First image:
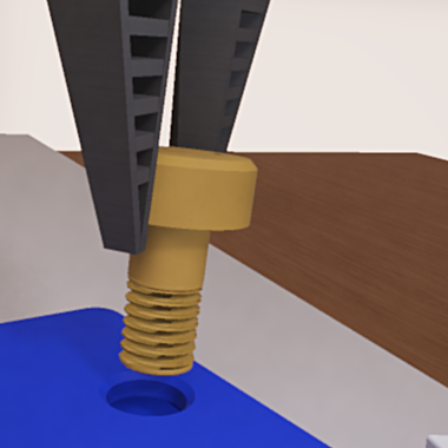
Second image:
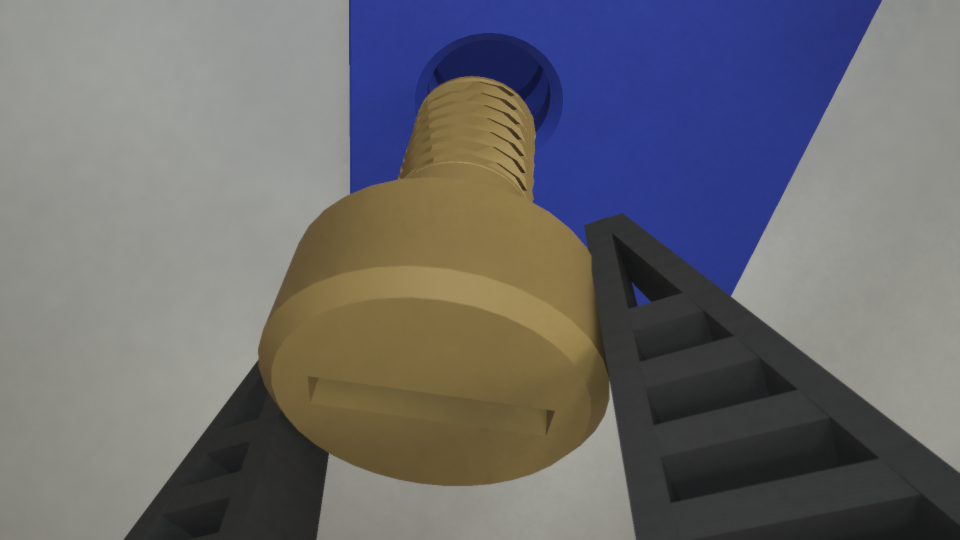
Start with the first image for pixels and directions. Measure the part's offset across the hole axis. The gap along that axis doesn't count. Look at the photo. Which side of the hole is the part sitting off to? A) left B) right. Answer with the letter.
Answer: B
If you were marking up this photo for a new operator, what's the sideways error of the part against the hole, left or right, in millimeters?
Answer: Right, 1.7 mm
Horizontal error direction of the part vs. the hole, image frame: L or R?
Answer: R
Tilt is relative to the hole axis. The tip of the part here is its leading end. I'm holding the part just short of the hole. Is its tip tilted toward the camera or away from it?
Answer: Toward the camera.
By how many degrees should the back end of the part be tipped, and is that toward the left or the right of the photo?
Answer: 2°, toward the left.
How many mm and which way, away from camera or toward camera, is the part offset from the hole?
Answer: 1.5 mm away from the camera.
